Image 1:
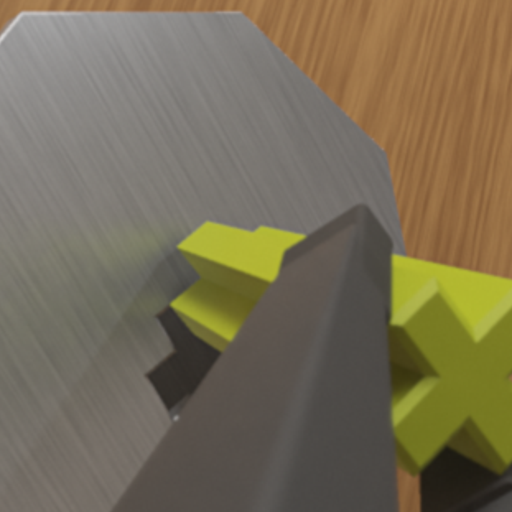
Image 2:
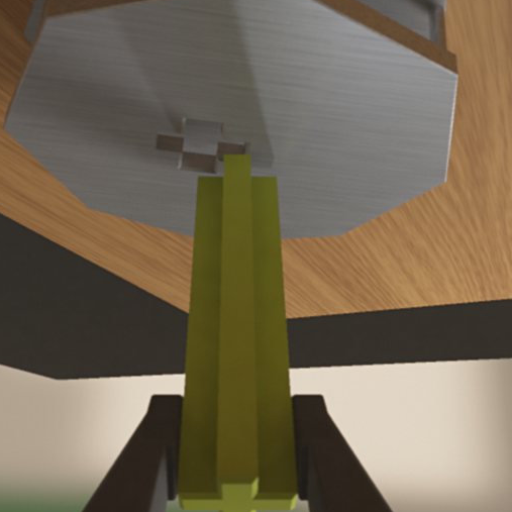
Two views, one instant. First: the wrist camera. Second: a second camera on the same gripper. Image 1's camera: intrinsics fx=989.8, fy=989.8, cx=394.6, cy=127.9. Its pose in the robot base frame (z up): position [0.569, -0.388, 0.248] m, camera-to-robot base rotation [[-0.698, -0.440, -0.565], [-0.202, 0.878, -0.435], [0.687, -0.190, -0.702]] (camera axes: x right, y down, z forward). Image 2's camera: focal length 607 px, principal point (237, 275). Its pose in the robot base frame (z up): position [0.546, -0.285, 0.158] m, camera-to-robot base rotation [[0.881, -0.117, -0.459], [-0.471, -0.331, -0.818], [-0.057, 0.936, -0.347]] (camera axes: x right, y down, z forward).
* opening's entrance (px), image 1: (210, 356)
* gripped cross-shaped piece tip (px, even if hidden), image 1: (226, 278)
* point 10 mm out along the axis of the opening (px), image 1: (234, 355)
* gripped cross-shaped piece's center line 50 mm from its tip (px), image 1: (302, 309)
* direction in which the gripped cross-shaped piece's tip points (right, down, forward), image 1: [-0.44, 0.02, 0.90]
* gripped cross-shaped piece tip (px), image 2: (237, 183)
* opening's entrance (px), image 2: (200, 148)
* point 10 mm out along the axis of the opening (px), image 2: (198, 174)
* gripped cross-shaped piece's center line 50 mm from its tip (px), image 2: (237, 293)
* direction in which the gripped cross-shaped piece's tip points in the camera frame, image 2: [0.00, -0.76, 0.65]
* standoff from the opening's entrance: 6.2 mm
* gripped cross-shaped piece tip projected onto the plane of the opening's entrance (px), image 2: (238, 168)
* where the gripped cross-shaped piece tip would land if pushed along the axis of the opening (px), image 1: (211, 280)
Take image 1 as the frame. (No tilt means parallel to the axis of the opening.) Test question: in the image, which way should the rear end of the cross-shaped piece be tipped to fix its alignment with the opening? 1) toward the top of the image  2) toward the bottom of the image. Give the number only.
1
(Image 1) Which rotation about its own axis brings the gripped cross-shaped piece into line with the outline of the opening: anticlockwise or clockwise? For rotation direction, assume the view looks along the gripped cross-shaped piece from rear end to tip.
clockwise
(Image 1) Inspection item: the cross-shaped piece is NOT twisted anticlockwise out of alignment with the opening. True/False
False
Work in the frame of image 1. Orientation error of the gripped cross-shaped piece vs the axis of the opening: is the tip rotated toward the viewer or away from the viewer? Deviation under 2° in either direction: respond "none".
away
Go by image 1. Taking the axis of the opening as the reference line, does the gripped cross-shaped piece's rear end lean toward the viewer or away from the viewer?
toward
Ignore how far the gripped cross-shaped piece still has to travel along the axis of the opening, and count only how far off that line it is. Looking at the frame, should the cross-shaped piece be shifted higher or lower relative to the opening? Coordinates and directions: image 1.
Lower
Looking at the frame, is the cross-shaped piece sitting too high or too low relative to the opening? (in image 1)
Too high
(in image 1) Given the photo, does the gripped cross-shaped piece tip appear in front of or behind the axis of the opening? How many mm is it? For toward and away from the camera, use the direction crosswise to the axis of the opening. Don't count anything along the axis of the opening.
behind, 1.7 mm
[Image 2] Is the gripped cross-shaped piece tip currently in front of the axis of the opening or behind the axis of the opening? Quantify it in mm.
behind, 11.3 mm
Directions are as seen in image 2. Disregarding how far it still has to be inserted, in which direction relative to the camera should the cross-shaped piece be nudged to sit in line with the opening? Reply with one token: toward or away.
toward
